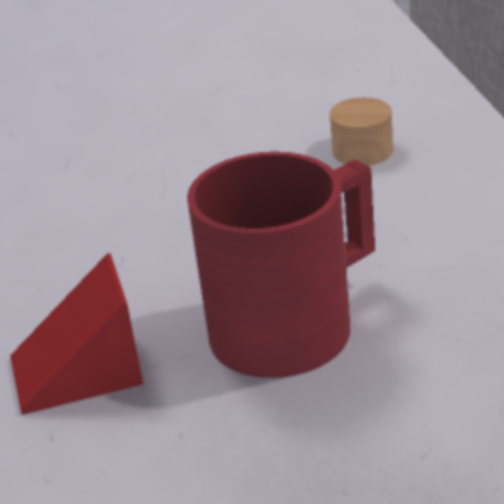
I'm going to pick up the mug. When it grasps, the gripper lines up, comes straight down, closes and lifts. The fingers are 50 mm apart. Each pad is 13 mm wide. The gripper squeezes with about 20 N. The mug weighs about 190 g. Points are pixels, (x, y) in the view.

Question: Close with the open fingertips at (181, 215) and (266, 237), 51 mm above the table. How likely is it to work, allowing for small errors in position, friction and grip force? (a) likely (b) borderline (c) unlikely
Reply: a
